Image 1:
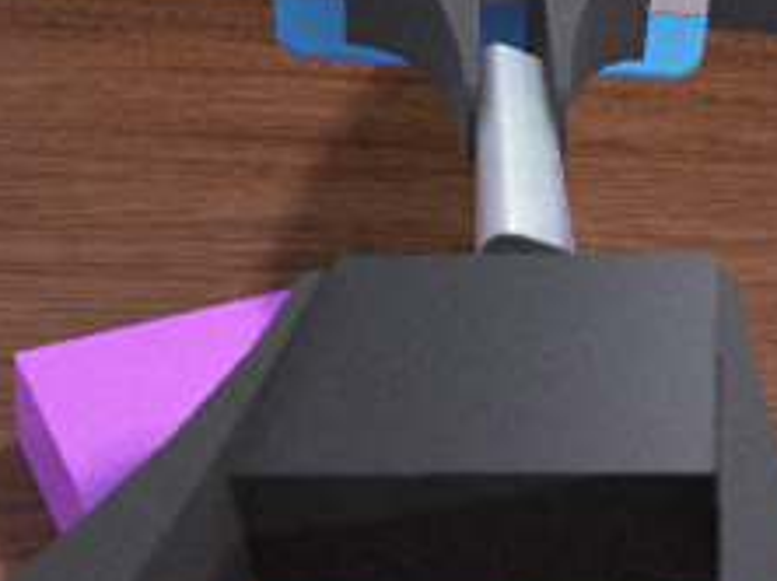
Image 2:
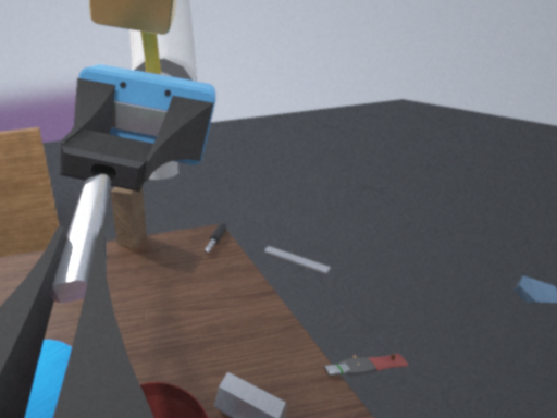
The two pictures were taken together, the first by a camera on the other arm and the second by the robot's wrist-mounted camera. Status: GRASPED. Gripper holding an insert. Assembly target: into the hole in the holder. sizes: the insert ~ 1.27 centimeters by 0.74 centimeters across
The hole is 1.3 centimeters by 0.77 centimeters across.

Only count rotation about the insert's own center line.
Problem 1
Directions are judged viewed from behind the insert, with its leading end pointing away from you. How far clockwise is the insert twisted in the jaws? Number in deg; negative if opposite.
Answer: -19

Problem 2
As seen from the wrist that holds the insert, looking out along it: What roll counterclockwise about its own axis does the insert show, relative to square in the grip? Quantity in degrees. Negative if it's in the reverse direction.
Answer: 19
